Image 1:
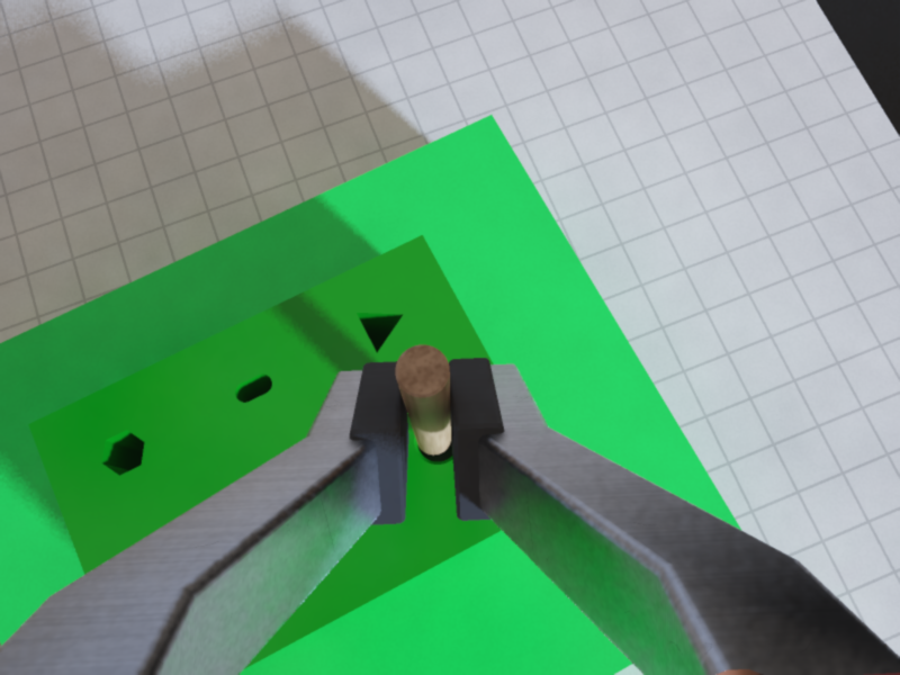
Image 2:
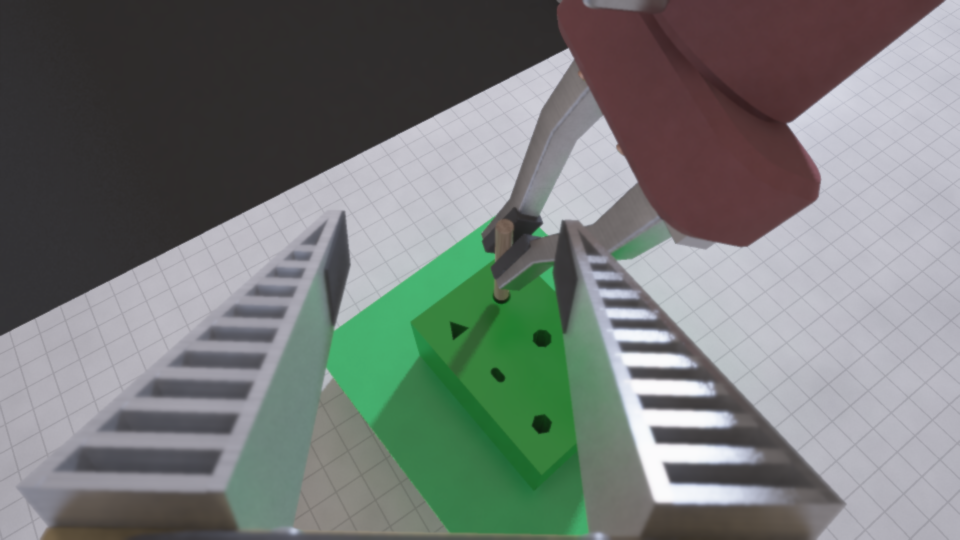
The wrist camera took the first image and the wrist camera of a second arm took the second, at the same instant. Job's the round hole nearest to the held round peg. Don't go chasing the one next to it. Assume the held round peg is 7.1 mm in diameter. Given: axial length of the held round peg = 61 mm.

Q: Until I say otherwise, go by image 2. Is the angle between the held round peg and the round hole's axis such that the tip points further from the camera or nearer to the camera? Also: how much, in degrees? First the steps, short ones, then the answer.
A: Tip at (501, 293)
50 mm back along its center line: (503, 239)
If it were straight, that would be at (504, 239)
The difference has a component of 0.0 px nearer to the camera
At about 2.04 px/mm, that's 0.0 / 2.04 = 0.0 mm
Its back end leans asin(0.0 / 50) = 0° that way
So: 0°
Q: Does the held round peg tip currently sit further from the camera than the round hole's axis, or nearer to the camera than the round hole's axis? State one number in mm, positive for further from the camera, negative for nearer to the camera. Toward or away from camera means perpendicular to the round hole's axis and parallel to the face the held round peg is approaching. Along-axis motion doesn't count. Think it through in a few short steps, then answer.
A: Tip at (501, 293), round hole at (501, 295)
Gap along the axis ≈ 3.7 mm
Pushed straight in, it lands at (501, 297)
Its miss has a component of 1.3 px nearer to the camera
Scale that way ≈ 1.8 px/mm
Offset = 1.3 / 1.8 = 0.7 mm
So: -0.7
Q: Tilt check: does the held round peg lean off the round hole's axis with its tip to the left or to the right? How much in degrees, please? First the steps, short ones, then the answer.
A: Tip at (501, 293)
50 mm back along its center line: (503, 239)
If it were straight, that would be at (504, 239)
The difference has a component of 0.1 px to the left
At about 2.41 px/mm, that's 0.1 / 2.41 = 0.0 mm
Its back end leans asin(0.0 / 50) = 0° that way
So: 0°
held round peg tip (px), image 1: (433, 437)
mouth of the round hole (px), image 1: (437, 440)
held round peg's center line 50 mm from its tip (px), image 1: (425, 387)
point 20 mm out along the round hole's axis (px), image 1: (435, 425)
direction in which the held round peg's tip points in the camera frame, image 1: [0.00, 0.27, 0.96]
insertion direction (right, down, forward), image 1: [0.00, 0.27, 0.96]
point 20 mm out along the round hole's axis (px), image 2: (502, 276)
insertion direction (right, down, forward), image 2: [0.01, 0.48, 0.87]
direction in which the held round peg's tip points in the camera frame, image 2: [0.02, 0.48, 0.88]
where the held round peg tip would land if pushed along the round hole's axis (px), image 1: (434, 440)
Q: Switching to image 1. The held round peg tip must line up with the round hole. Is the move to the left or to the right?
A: right
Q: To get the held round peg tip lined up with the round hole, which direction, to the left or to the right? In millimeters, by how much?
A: right, 0.7 mm
